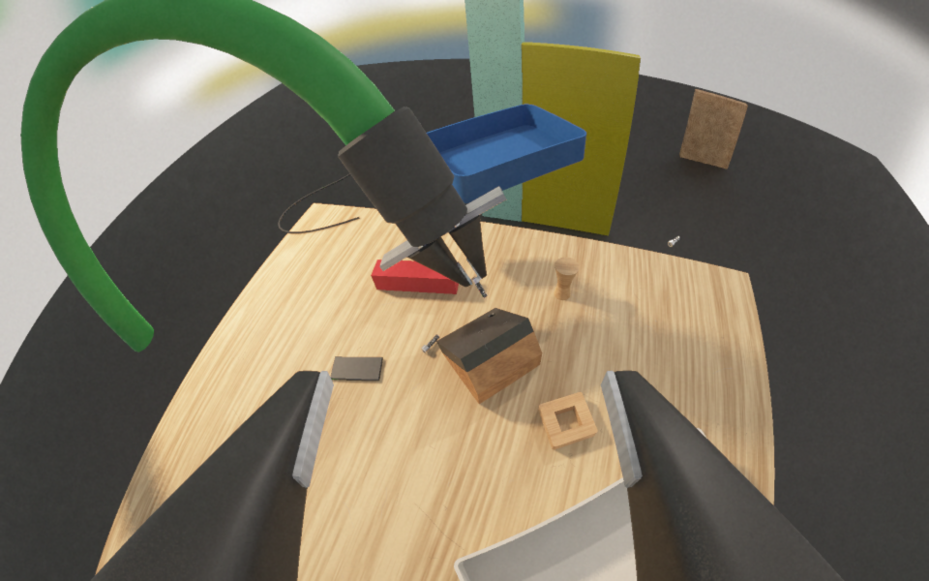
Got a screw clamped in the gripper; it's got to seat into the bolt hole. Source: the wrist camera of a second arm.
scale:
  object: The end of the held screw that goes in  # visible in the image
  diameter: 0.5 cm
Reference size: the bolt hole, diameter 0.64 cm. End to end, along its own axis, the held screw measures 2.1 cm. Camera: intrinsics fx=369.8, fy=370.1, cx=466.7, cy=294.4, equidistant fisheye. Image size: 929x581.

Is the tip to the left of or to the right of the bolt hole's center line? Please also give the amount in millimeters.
1.5 mm right
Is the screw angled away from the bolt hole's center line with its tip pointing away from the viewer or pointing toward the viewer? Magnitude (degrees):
Hard to tell from this view: somewhere between 15.0° toward and 16.0° away. I'd look again from closer, or from another side.
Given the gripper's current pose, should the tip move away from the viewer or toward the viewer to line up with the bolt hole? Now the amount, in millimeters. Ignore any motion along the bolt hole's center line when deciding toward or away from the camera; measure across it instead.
Unclear from this view: somewhere between 4.0 mm toward and 8.0 mm away. A closer look or another angle would help.
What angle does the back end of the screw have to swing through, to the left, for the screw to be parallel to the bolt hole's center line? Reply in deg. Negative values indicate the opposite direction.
-7.3
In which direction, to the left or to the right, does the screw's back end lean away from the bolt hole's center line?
left
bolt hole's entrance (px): [491, 315]
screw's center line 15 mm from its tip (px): [477, 283]
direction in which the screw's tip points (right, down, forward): [0.51, 0.83, 0.24]
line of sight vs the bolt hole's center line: 70.5°
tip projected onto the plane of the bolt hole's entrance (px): [492, 314]
